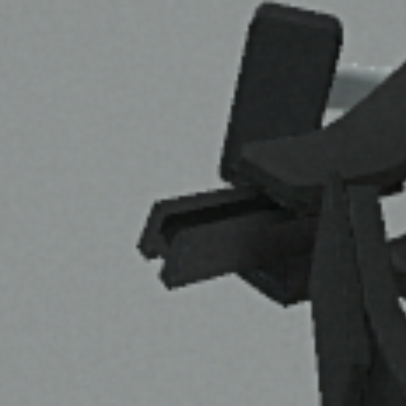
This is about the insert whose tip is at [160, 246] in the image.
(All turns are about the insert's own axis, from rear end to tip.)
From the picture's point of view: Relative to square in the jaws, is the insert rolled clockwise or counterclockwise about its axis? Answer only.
Clockwise

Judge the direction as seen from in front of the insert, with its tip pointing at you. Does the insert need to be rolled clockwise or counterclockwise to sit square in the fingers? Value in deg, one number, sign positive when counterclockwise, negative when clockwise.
17
